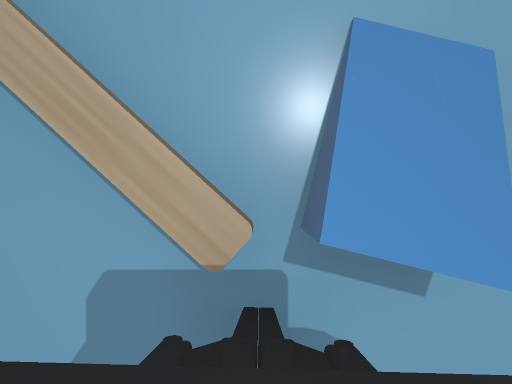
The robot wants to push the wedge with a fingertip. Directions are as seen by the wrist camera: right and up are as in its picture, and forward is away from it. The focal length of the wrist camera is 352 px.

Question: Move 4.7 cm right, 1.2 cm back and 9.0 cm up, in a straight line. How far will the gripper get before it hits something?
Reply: About 2.4 cm
